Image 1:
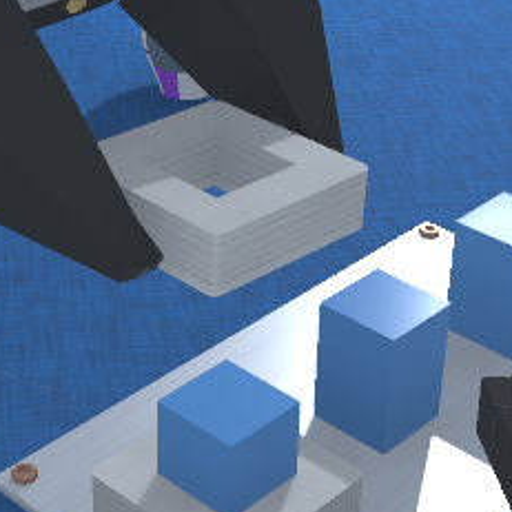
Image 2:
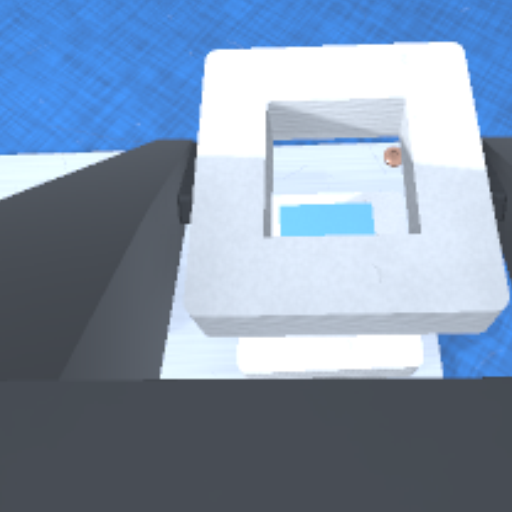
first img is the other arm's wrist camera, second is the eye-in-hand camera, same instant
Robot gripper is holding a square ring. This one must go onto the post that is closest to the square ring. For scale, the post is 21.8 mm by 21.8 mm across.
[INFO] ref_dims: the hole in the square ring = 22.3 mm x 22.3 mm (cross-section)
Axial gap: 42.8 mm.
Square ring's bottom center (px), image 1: [213, 220]
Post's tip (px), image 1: [228, 401]
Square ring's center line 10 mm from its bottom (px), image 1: [215, 176]
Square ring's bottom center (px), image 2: [338, 197]
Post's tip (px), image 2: [328, 249]
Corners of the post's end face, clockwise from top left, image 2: [279, 205], [371, 202], [381, 297], [281, 301]
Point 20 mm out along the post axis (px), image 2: [331, 217]
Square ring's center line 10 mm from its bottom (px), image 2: [338, 172]
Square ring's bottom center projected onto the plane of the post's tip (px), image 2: [329, 273]
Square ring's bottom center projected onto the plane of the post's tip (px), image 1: [210, 390]

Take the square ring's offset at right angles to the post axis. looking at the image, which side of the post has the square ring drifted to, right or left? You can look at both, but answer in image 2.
right

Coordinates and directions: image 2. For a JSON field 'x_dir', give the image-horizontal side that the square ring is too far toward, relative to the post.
right

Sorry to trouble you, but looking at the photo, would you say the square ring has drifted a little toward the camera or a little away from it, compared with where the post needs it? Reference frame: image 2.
toward

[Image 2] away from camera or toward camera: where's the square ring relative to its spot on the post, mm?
toward camera, 5 mm

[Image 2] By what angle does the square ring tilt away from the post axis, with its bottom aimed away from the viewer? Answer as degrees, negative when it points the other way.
0.5

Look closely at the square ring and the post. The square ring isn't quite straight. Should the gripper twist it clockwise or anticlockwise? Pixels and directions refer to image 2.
anticlockwise

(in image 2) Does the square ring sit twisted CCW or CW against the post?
It sits twisted 1.6° CW.

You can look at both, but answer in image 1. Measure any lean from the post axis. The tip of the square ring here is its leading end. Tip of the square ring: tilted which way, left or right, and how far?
1.7° to the left

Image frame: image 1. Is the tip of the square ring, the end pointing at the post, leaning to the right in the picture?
No
